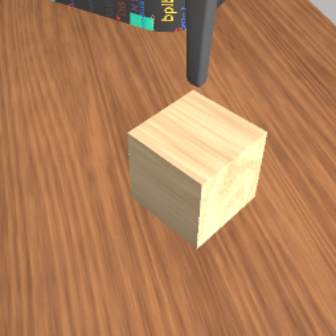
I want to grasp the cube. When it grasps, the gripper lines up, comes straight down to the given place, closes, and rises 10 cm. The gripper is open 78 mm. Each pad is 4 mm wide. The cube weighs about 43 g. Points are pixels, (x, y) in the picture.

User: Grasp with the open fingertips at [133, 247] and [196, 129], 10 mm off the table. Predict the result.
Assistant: It's held firmly, and lifts cleanly.
